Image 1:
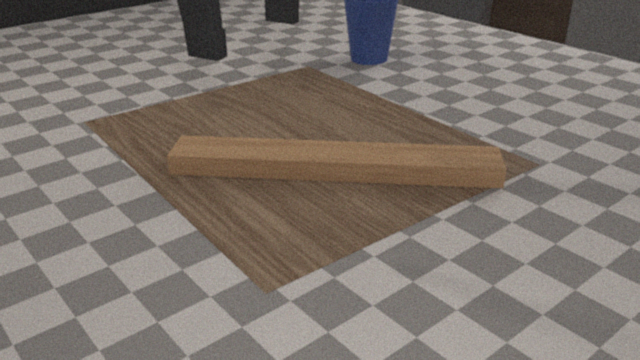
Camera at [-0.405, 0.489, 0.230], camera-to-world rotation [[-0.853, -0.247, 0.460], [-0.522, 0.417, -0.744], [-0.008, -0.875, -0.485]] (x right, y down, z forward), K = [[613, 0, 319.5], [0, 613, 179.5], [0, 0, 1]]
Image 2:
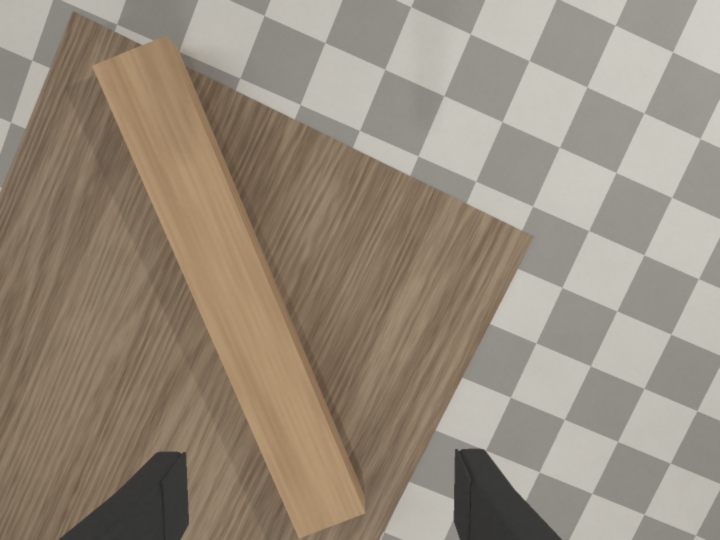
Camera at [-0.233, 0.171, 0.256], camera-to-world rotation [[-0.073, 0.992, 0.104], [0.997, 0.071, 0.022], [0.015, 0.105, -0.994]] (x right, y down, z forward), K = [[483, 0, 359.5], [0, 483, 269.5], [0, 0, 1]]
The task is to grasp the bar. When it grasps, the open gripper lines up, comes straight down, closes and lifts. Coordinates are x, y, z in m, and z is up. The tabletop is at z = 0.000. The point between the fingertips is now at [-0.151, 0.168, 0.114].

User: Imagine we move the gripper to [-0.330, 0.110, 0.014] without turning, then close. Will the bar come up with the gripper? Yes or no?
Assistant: No

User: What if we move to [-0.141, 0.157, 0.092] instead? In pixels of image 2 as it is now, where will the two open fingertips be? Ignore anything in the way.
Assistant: [179, 477] and [409, 475]

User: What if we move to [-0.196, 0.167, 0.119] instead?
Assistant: [185, 348] and [470, 346]

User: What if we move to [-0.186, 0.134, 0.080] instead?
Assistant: [132, 341] and [354, 339]

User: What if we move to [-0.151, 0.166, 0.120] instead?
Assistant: [177, 497] and [453, 494]
